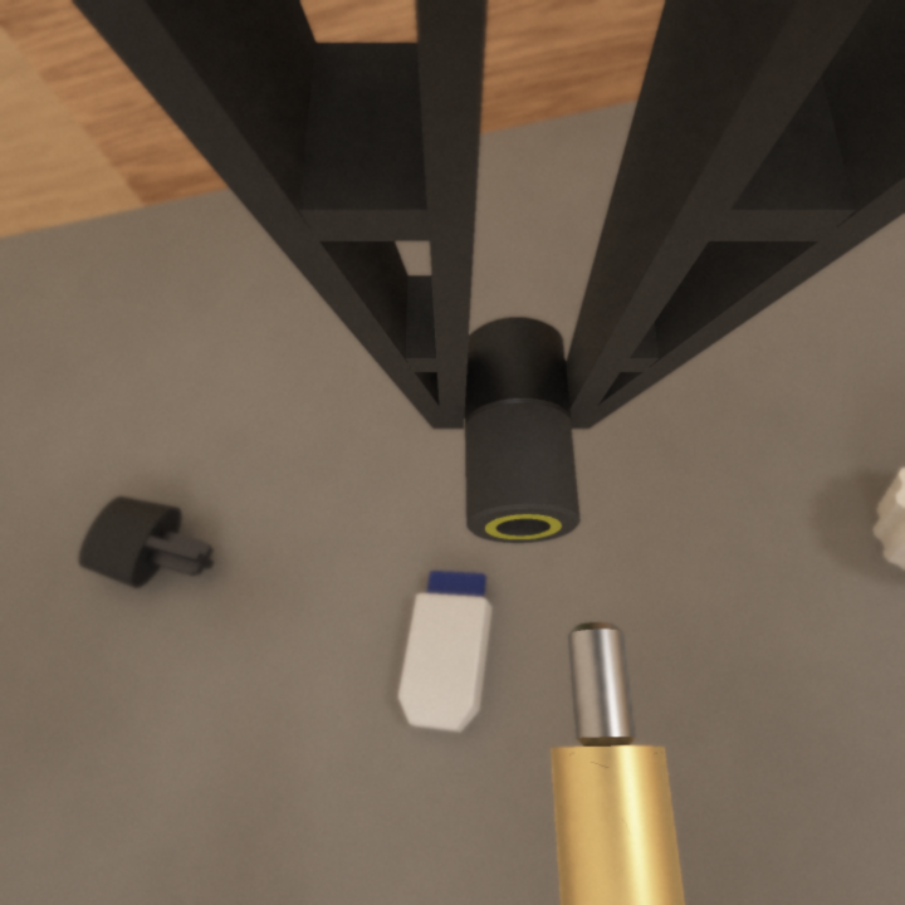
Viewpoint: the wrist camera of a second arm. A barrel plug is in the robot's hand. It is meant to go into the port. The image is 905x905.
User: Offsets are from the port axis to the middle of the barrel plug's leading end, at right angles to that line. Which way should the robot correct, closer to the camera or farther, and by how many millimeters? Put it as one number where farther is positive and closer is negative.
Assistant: +1.3 mm
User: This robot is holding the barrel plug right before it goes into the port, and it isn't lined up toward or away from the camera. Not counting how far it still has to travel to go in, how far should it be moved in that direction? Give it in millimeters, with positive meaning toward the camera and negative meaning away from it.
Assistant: -1.3 mm
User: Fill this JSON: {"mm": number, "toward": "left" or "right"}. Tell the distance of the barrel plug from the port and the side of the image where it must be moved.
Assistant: {"mm": 6.6, "toward": "left"}
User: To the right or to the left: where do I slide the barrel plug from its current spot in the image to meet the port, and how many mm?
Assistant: To the left, 6.6 mm
